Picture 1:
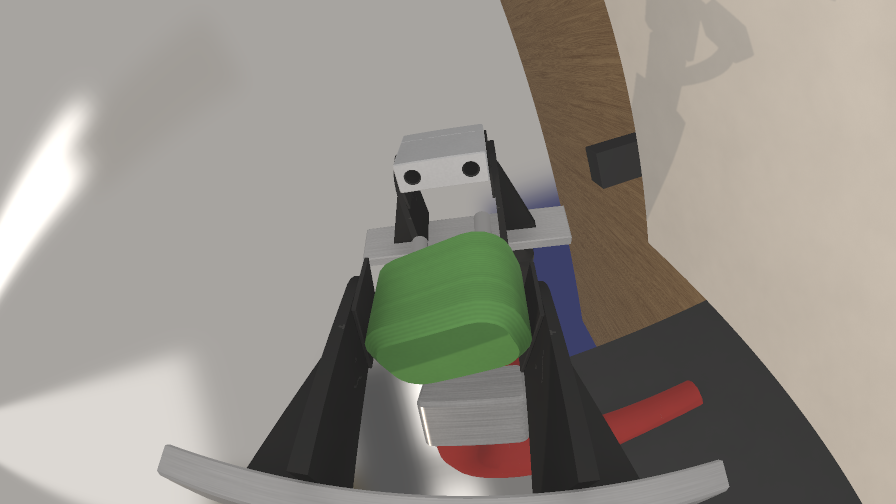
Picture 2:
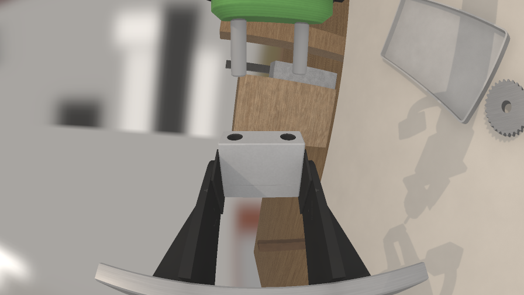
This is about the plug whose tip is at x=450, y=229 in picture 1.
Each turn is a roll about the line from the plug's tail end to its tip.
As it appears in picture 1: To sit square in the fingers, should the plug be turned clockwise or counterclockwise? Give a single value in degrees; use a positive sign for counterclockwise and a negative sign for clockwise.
-28
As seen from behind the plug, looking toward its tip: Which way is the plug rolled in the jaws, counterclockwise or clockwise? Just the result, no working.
counterclockwise
